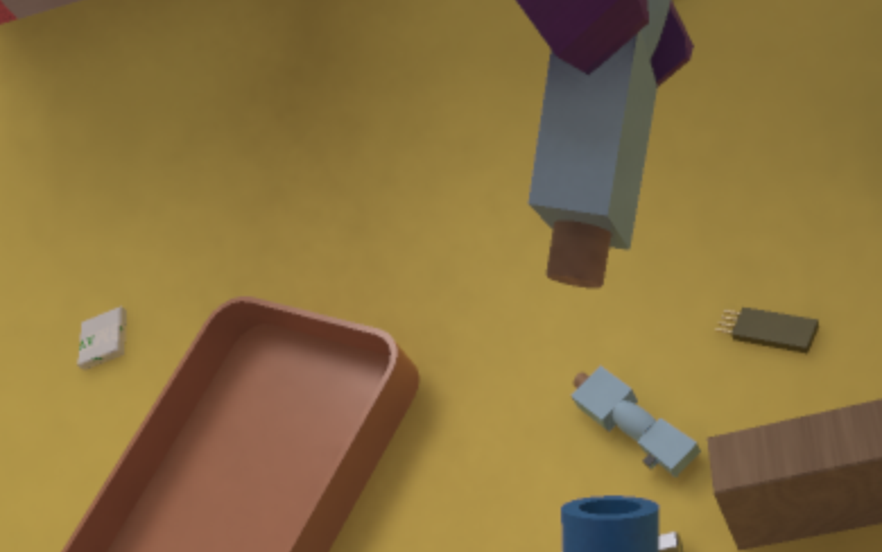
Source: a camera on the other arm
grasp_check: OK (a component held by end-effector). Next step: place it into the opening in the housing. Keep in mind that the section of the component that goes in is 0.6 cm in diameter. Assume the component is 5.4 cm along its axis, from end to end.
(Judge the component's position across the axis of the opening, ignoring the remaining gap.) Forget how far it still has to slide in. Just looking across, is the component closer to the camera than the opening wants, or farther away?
farther away
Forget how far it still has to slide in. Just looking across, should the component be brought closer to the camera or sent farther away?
closer
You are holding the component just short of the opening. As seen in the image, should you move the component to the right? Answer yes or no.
Yes
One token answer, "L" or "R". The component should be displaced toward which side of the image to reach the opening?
R
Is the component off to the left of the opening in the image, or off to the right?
It's off to the left.
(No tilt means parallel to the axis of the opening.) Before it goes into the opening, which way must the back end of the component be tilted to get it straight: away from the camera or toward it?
The back end must be tilted 9° toward the camera.
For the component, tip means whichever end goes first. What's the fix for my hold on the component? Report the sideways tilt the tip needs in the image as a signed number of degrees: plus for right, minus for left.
11°
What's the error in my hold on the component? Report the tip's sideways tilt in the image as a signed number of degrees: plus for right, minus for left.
-11°
